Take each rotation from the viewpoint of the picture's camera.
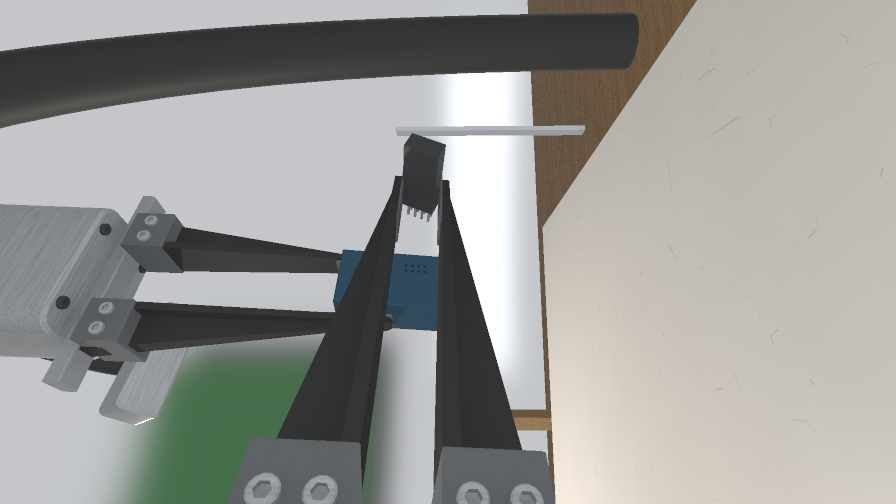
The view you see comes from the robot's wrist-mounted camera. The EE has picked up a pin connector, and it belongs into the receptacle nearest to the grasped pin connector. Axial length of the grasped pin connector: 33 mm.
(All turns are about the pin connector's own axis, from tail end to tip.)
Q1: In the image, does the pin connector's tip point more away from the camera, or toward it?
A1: away
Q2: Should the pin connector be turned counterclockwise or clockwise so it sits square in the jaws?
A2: counterclockwise
